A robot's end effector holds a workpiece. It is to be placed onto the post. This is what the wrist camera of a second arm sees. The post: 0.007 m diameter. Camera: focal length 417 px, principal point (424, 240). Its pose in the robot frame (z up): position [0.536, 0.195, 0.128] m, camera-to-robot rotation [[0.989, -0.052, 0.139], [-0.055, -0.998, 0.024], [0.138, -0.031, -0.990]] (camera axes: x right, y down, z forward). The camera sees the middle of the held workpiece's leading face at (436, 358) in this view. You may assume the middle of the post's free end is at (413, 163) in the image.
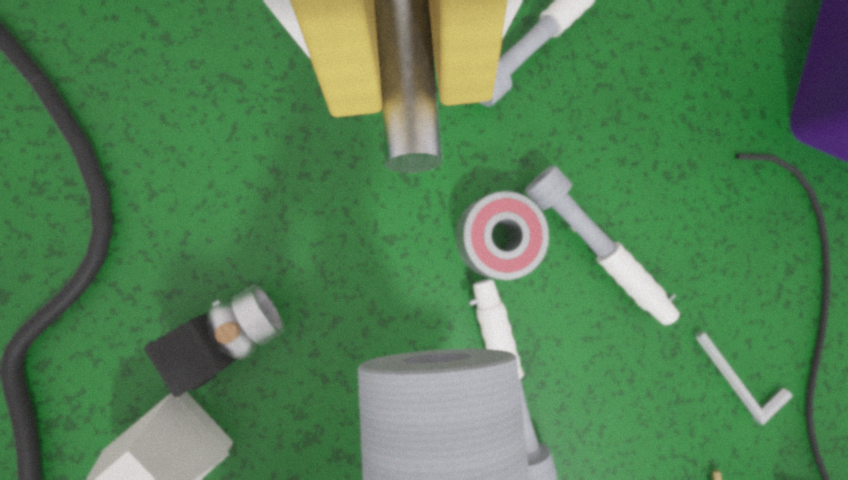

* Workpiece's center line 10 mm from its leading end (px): (444, 455)
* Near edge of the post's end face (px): (412, 153)
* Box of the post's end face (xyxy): [385, 152, 442, 173]
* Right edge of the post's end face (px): (442, 161)
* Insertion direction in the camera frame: [-0.07, -0.98, 0.16]
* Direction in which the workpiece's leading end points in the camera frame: [-0.07, -0.98, 0.16]
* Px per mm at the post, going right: 8.2
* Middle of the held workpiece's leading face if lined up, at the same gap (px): (428, 357)
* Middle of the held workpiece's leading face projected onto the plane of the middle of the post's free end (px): (421, 158)
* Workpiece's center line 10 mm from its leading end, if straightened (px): (444, 456)
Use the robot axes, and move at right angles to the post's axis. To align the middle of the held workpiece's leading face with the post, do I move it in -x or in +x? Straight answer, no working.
-x
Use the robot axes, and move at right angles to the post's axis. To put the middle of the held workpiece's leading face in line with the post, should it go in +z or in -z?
-z
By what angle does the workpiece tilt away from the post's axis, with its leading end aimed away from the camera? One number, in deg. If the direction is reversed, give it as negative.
0
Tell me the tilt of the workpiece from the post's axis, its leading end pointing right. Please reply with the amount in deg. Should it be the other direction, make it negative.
0
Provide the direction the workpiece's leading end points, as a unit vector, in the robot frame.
[0.00, 0.99, -0.13]
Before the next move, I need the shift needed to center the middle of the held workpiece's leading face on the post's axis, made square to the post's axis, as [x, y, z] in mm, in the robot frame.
[-0.7, -0.2, -1.6]
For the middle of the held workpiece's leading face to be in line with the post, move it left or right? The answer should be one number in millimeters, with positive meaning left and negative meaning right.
1.0
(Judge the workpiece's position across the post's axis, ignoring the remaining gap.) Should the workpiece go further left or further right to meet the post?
left
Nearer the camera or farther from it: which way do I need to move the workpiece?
Farther from it.
